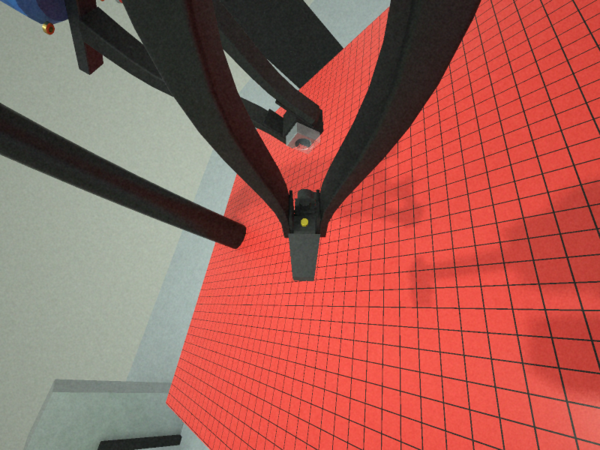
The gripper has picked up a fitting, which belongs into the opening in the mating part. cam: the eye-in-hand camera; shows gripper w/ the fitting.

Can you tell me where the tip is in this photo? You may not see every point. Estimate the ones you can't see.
(305, 192)
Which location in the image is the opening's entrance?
(303, 144)
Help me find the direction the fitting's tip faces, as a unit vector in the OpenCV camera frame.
[0.03, -0.93, 0.36]
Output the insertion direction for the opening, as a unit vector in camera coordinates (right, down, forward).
[-0.01, -0.92, 0.40]
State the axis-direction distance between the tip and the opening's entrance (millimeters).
32
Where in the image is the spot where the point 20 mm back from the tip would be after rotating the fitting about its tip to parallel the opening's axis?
(306, 228)
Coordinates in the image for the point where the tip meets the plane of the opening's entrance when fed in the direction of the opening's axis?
(304, 144)
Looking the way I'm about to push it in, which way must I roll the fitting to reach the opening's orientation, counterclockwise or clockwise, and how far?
Clockwise, 32°.
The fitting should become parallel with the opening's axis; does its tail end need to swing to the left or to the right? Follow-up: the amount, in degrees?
2 degrees right
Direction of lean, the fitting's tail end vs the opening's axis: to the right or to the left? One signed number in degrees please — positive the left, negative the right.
2
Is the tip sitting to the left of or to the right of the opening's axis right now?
right
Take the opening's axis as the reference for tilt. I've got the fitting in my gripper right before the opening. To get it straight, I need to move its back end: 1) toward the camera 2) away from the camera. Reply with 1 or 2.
1
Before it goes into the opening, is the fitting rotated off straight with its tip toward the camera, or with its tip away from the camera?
It's rotated with its tip toward the camera.
